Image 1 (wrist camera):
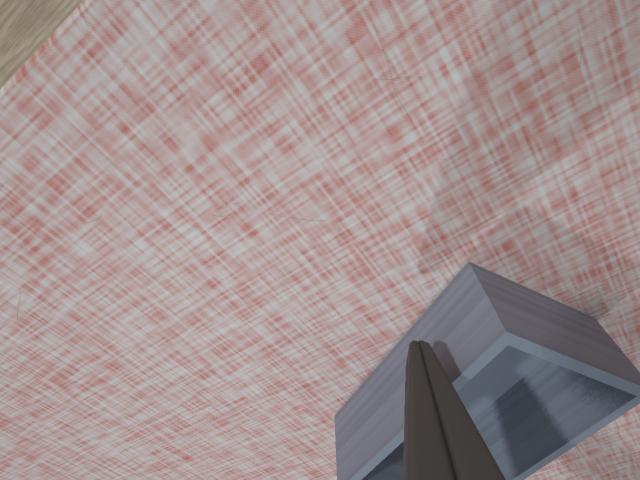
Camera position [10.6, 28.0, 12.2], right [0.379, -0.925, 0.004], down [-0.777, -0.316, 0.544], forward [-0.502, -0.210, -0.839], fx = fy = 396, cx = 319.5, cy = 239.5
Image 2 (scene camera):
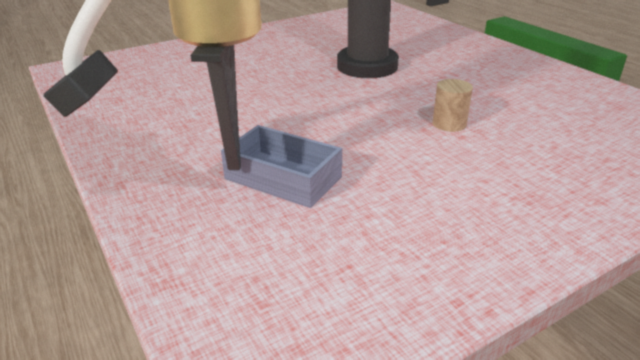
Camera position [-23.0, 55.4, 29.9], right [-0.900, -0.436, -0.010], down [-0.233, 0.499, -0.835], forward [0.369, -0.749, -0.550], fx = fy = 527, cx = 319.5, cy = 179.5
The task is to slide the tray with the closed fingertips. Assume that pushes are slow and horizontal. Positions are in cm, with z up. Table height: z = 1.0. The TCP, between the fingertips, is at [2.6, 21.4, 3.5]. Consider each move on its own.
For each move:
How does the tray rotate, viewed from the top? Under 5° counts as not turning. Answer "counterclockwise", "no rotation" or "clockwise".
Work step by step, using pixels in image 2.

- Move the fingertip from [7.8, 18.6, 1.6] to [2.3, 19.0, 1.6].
Center of mass: [282, 167]
Path: [209, 160] to [252, 174]
Looking along the push, its line passes 1.8 cm right of the center of mass.
Pushing on the right turns it counterclockwise.
Answer: counterclockwise

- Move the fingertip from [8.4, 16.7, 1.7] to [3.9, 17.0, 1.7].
Center of mass: [282, 167]
Path: [215, 150] to [248, 161]
The line of the push goes through the center of mass.
That leaves almost no lever to turn it.
Answer: no rotation

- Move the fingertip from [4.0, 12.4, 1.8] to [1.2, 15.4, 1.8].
Center of mass: [282, 167]
Path: [271, 139] to [279, 158]
Looking along the push, its line passes 0.3 cm left of the center of mass.
The fingertip meets that side 47° from head-on, so it slides along it, and the force ends up right of the center of mass.
That turns it counterclockwise.
Answer: counterclockwise

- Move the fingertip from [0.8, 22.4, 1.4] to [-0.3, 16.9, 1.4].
Center of mass: [282, 167]
Path: [247, 198] to [286, 172]
The line of the push goes through the center of mass.
That leaves almost no lever to turn it.
Answer: no rotation

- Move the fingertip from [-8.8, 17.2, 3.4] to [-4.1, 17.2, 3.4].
Center of mass: [282, 167]
Path: [364, 176] to [318, 165]
Looking along the push, its line passes 0.1 cm right of the center of mass.
That leaves almost no lever to turn it.
Answer: no rotation

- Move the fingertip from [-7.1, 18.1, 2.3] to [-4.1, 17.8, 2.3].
Center of mass: [282, 167]
Path: [343, 187] to [315, 177]
The line of the push goes through the center of mass.
That leaves almost no lever to turn it.
Answer: no rotation
